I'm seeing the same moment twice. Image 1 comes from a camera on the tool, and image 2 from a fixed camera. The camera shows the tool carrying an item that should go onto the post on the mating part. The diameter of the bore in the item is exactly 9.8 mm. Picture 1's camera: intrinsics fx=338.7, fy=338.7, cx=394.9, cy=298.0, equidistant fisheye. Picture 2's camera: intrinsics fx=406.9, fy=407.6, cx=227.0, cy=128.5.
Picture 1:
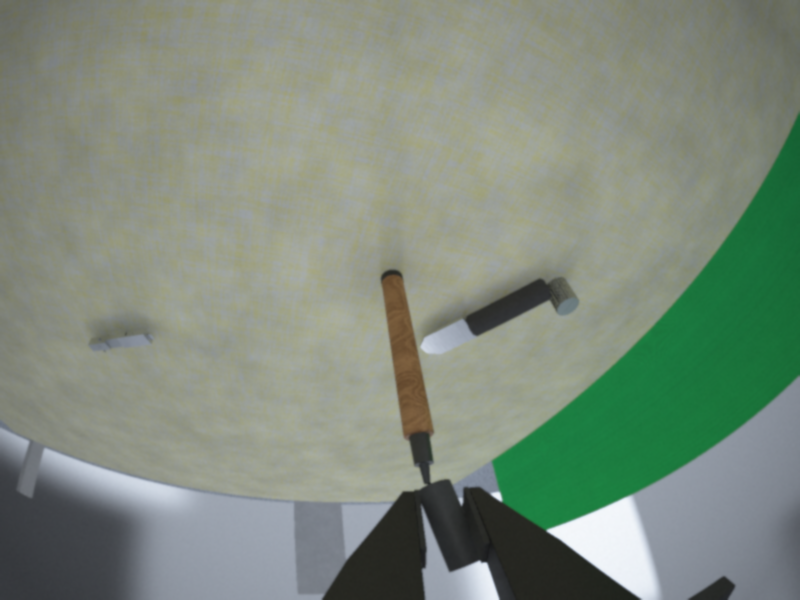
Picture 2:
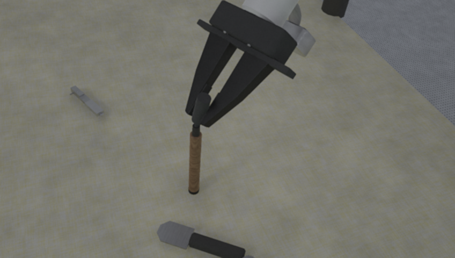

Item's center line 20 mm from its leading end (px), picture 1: [452, 531]
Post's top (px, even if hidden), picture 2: [196, 119]
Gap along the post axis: 1 mm
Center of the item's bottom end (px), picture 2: [198, 119]
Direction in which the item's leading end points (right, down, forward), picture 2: [-0.23, 0.59, 0.78]
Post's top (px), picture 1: [427, 483]

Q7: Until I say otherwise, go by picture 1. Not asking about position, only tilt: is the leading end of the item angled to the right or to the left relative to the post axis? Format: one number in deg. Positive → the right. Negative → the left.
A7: -11

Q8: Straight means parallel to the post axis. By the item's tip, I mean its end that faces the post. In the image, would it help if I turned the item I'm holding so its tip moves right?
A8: Yes
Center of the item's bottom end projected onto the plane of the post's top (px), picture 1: [432, 482]
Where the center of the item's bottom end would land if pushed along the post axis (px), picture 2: [198, 120]
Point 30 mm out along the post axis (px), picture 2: [197, 97]
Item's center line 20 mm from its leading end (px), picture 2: [201, 107]
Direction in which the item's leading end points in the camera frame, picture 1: [-0.31, -0.65, 0.69]
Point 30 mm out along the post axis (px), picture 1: [440, 557]
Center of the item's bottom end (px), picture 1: [433, 486]

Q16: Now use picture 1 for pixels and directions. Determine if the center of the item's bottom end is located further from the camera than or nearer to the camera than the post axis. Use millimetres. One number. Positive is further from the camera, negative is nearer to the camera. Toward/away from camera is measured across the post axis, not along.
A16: 0

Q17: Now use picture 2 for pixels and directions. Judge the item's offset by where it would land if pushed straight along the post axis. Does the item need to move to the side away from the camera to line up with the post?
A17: Yes

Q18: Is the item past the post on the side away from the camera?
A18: No
